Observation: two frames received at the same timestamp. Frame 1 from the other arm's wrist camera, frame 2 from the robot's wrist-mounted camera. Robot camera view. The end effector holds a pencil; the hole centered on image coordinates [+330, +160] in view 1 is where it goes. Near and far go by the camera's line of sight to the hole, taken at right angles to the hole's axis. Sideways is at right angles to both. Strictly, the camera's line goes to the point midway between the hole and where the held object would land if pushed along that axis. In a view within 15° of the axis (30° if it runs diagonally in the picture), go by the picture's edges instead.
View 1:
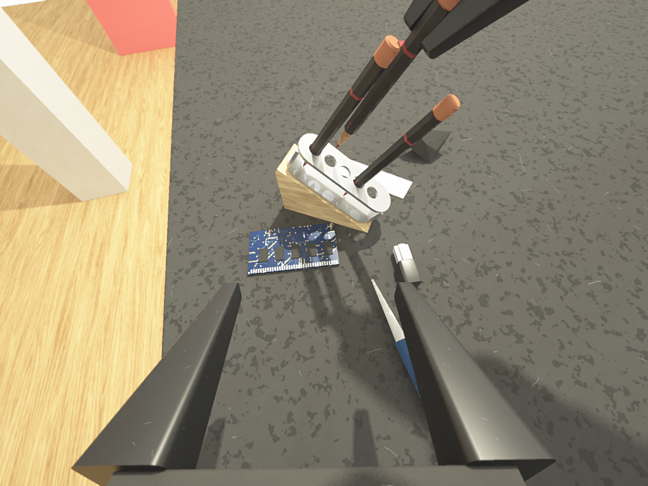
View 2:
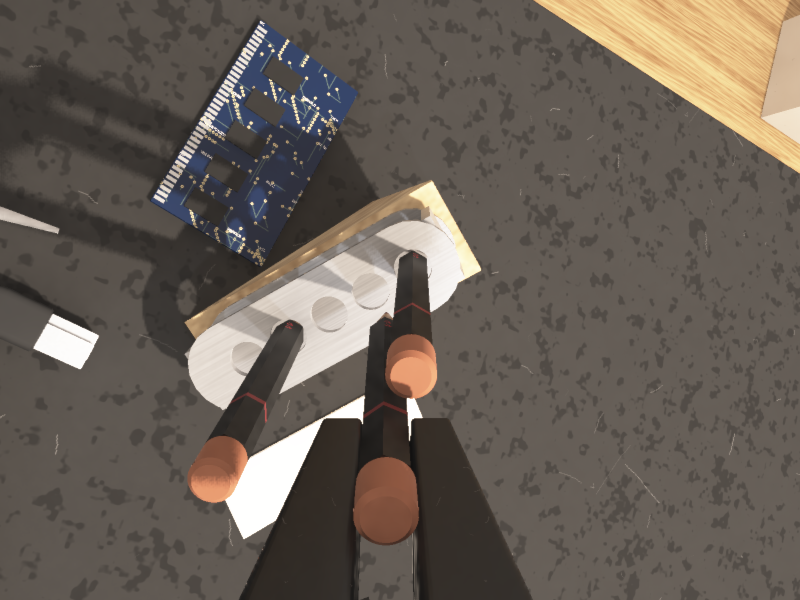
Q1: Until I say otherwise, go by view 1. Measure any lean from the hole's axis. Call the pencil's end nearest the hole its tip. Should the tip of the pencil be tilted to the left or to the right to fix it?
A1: The tip should be tilted to the left.

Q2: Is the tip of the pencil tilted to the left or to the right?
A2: The tip is tilted to the right.

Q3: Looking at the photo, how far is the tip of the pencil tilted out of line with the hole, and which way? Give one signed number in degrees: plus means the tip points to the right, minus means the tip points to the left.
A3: 2.3°

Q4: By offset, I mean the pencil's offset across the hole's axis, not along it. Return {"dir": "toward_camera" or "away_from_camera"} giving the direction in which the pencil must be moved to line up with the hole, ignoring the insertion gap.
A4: {"dir": "toward_camera"}

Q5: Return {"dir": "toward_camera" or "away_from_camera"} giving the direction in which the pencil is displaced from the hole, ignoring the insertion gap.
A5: {"dir": "away_from_camera"}

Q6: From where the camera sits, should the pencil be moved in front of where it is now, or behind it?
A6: in front
